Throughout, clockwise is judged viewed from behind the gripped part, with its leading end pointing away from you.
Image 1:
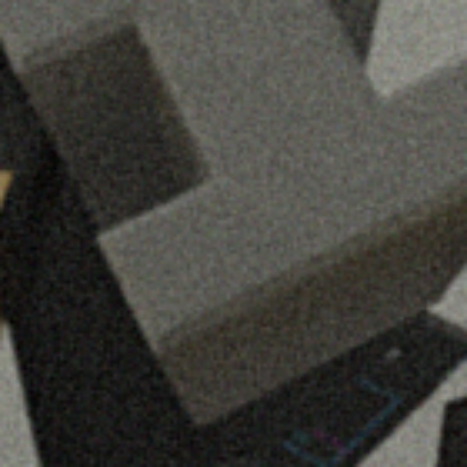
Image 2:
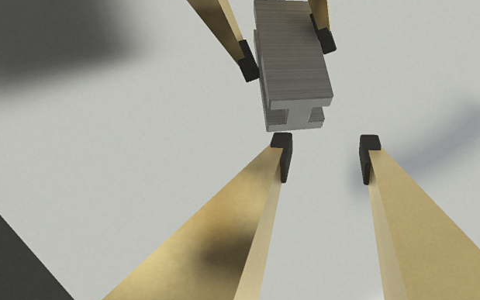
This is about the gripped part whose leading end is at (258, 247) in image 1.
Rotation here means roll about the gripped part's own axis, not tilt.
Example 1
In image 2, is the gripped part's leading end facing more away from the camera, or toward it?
Toward
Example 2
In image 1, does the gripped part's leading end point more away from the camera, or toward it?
Away
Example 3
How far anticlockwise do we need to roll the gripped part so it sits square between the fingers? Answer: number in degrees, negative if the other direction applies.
-29
